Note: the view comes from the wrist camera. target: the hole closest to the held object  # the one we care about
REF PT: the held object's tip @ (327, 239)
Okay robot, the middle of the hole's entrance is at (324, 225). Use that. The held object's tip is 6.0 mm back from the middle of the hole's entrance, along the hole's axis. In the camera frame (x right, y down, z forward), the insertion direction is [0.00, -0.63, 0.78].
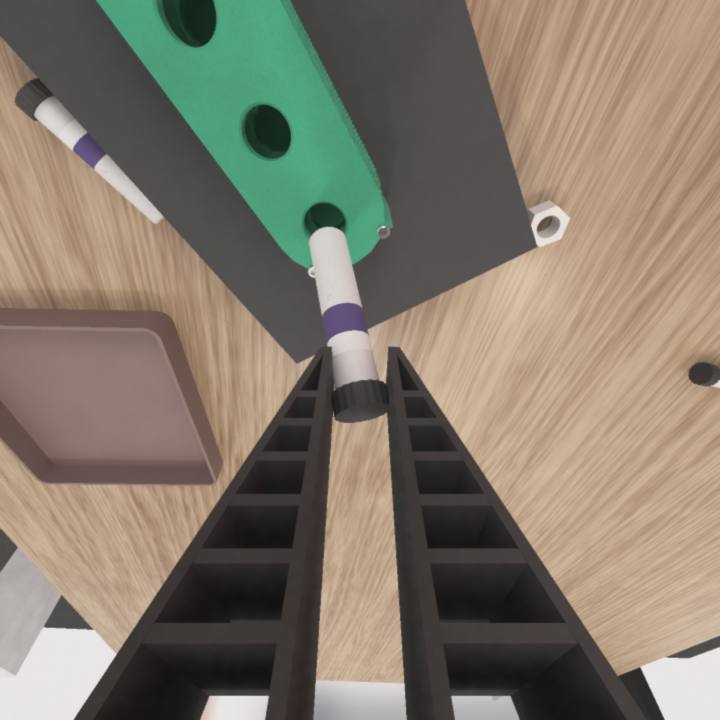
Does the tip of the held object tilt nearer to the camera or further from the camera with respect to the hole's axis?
Nearer

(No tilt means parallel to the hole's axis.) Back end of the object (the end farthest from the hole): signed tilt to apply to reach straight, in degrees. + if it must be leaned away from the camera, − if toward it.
-22°

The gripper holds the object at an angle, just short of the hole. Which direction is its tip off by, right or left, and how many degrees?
Left, 17 degrees

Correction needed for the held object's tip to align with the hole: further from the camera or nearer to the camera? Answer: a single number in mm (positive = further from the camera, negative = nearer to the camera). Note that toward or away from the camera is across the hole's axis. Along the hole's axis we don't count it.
-2.7

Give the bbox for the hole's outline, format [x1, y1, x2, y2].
[303, 203, 345, 246]

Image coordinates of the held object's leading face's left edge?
(310, 239)

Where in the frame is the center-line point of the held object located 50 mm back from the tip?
(352, 360)

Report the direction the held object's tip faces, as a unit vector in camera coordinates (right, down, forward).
[-0.19, -0.88, 0.43]

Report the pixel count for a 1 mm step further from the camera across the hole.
2.7

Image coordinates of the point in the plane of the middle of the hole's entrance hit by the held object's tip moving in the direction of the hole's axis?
(328, 233)
